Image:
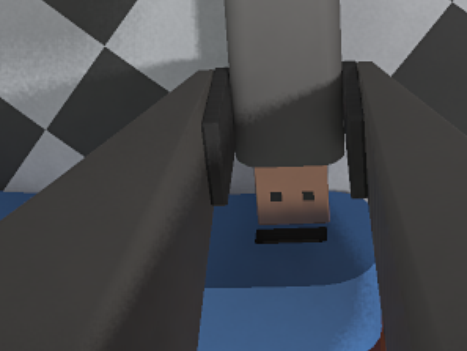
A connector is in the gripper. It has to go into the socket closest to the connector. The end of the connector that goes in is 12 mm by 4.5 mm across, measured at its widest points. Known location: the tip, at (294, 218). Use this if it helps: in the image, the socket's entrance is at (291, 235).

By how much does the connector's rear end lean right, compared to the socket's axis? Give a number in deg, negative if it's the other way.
1

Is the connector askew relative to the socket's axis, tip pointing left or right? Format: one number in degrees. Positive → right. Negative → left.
-1

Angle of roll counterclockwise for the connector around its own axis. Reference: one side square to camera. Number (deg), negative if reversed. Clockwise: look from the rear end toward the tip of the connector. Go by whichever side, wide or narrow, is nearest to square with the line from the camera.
-2
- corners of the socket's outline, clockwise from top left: (256, 229), (327, 226), (327, 241), (254, 244)
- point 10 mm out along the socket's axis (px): (286, 186)
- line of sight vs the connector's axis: 58 degrees
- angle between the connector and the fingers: 90 degrees
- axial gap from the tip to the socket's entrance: 3.8 mm
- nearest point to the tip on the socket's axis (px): (289, 217)
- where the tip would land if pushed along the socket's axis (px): (295, 236)
